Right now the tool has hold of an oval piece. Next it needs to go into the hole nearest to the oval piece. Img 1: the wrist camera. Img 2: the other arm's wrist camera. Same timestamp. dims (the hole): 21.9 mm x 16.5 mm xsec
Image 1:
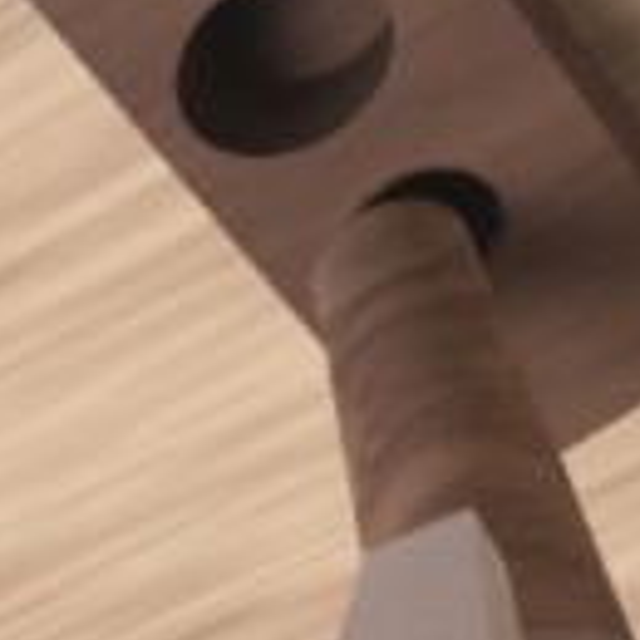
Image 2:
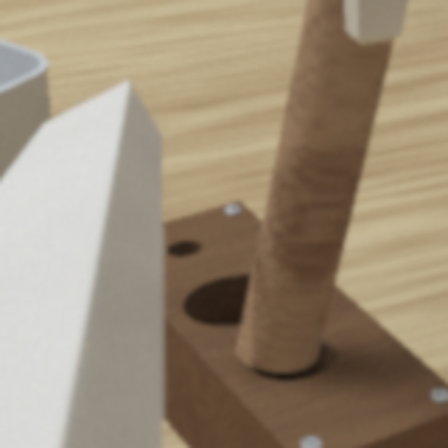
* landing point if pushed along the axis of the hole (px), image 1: (392, 254)
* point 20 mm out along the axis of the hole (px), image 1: (419, 300)
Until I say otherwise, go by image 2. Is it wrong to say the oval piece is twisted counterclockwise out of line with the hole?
Yes
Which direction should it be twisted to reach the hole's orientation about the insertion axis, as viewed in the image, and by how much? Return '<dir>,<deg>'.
counterclockwise,8.7
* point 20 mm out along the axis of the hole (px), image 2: (297, 292)
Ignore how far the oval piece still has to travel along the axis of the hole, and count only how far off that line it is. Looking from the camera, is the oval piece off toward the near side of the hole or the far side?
Near side
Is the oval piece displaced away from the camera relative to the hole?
No
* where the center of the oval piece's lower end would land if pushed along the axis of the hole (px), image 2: (277, 361)
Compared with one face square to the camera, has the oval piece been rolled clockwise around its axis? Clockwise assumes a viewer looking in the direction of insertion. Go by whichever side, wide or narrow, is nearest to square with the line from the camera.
no
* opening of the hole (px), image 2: (294, 357)
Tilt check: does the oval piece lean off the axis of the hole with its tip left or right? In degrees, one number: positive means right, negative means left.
-8.7
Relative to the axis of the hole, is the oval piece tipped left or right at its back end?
right
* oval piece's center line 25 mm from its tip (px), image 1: (414, 340)
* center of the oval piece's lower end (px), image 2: (277, 352)
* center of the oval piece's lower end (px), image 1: (391, 263)
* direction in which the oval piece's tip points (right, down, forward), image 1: [-0.12, -0.45, 0.88]
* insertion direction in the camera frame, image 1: [0.03, -0.49, 0.87]
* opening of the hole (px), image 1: (424, 236)
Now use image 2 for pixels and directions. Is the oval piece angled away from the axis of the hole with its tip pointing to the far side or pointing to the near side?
near side
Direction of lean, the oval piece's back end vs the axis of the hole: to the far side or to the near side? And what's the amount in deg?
far side, 1.6 degrees
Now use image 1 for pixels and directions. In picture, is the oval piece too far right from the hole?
No
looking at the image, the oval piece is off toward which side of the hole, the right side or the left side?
the left side
